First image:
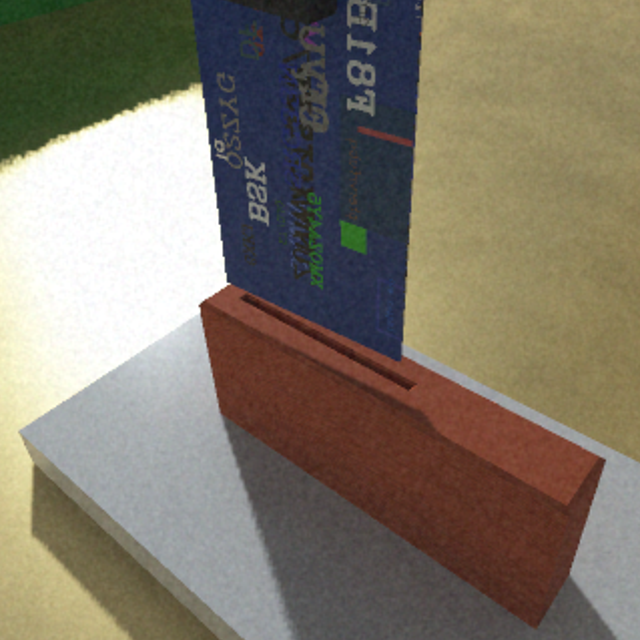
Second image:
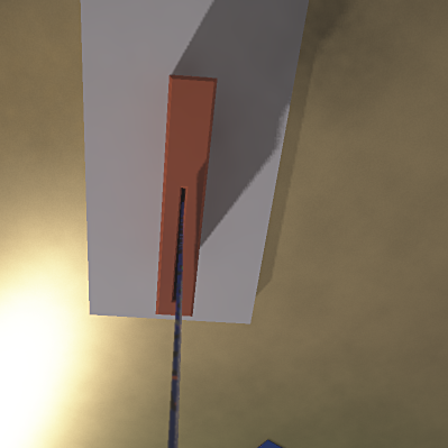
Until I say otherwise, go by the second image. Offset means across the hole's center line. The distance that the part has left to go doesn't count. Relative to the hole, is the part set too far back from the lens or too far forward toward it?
Too far back from the lens, 3.1 mm.
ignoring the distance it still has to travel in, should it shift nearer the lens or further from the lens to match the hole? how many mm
nearer the lens, 3.1 mm
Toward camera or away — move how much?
3.1 mm toward the camera.
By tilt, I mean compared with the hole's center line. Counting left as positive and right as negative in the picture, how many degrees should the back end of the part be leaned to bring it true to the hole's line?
-2°
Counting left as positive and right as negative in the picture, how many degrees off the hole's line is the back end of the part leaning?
2°
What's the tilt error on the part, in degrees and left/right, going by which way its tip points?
2° right
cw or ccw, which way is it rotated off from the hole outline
ccw
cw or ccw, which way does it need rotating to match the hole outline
cw
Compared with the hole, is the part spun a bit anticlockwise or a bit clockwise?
anticlockwise
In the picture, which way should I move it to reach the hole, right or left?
left
